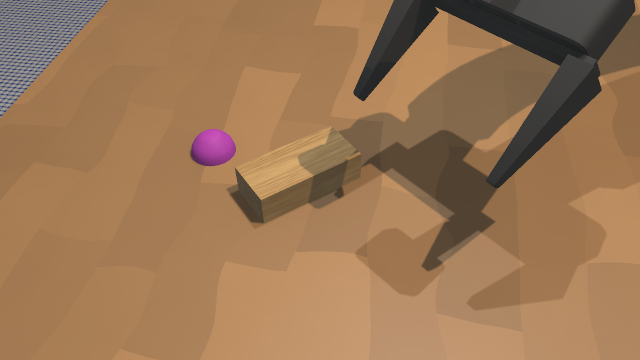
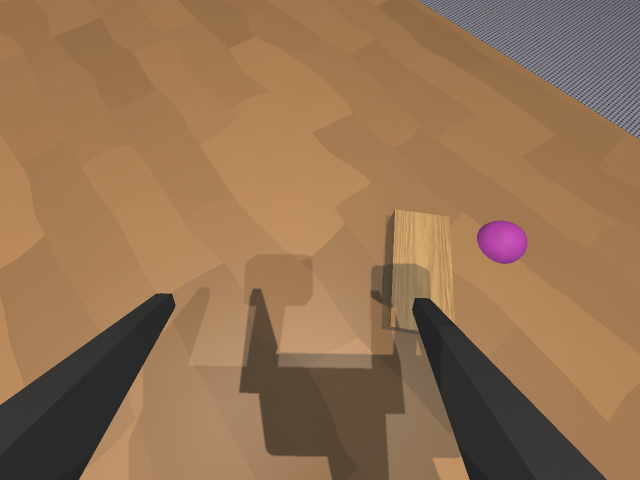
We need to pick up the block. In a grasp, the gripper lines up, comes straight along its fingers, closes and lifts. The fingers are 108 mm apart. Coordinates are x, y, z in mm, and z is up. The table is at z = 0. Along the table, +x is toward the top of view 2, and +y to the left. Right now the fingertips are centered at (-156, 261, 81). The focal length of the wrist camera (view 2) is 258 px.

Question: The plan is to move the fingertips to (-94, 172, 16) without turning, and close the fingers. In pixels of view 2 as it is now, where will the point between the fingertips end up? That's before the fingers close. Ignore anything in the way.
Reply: (417, 234)

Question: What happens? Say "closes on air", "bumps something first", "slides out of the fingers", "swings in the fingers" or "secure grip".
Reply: secure grip
